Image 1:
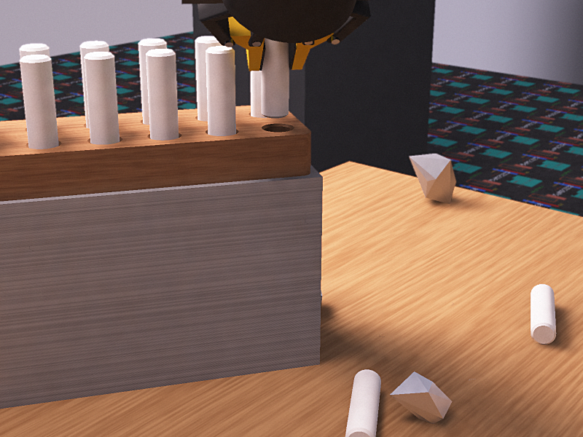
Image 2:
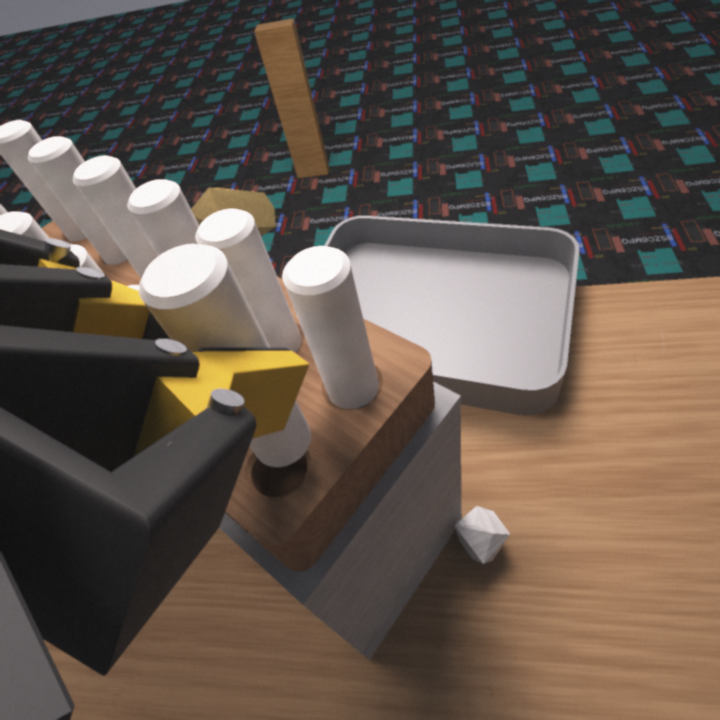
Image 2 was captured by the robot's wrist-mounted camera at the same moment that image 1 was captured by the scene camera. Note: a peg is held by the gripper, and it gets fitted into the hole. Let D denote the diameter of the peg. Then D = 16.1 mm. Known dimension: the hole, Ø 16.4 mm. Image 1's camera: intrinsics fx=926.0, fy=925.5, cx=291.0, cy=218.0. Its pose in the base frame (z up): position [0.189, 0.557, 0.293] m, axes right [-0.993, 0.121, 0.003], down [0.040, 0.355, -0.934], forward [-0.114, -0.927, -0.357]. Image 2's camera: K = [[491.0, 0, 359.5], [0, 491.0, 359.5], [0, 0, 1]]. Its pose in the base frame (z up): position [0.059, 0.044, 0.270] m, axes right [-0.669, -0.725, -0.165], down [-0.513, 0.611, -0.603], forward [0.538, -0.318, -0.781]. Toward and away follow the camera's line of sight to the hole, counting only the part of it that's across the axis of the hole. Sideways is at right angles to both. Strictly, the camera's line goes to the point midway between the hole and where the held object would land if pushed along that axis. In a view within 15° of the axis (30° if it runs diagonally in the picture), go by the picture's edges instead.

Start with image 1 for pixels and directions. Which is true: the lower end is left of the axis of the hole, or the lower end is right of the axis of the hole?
left

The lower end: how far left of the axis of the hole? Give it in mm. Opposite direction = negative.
2

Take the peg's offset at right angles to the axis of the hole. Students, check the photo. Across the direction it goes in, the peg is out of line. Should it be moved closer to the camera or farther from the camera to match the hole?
Closer

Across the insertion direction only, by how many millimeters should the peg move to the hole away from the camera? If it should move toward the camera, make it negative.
-5 mm

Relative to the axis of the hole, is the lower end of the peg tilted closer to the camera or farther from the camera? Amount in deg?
0.0°

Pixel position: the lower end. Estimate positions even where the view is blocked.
(275, 115)

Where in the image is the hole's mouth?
(277, 127)

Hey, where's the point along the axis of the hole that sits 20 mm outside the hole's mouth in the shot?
(277, 94)

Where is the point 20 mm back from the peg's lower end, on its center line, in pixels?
(275, 81)

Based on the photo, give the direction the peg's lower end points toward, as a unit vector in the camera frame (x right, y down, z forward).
[0.00, 0.93, 0.36]

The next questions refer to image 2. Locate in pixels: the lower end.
(283, 442)

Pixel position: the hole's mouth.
(277, 467)

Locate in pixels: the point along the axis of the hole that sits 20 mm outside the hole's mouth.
(253, 432)

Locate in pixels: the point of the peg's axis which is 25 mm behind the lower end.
(253, 391)

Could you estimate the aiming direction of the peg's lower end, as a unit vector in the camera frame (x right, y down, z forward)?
[0.17, 0.60, 0.78]

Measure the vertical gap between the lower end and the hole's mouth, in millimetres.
6

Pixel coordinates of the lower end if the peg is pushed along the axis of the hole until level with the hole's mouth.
(290, 452)

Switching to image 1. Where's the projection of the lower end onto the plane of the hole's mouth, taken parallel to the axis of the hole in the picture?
(275, 125)
